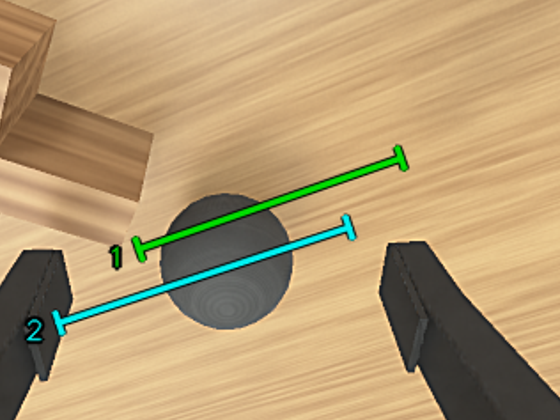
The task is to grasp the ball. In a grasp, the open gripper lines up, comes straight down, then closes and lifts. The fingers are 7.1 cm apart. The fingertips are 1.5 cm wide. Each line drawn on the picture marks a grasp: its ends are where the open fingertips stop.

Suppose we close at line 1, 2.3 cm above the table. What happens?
A finger catches its edge, and pushes it aside.
